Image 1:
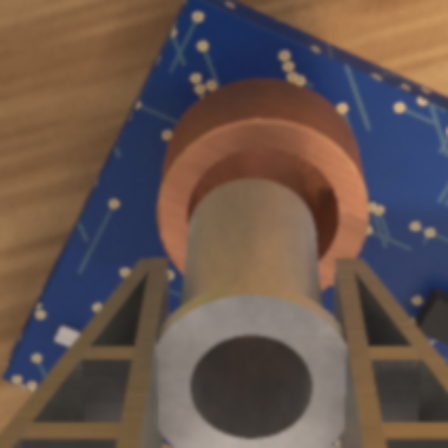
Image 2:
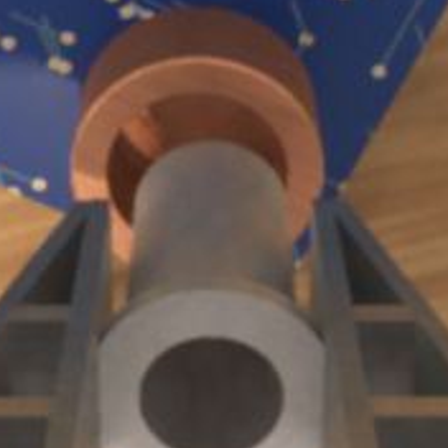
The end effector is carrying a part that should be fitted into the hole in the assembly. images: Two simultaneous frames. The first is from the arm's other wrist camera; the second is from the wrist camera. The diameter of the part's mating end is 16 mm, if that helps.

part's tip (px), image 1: [251, 235]
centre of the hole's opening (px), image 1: [263, 217]
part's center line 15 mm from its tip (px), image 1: [251, 305]
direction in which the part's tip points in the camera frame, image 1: [0.00, -0.28, 0.96]
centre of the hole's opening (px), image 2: [197, 174]
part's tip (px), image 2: [211, 208]
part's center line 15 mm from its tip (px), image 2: [211, 296]
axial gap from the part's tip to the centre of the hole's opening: 6 mm
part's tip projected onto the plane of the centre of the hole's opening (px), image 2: [211, 179]
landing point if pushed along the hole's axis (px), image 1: [251, 212]

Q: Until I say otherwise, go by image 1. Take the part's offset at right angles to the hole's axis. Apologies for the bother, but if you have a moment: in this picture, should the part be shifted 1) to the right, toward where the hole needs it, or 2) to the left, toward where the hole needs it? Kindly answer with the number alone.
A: 1

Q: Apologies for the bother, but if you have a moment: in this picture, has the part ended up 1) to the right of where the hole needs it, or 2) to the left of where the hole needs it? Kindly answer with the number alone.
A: 2
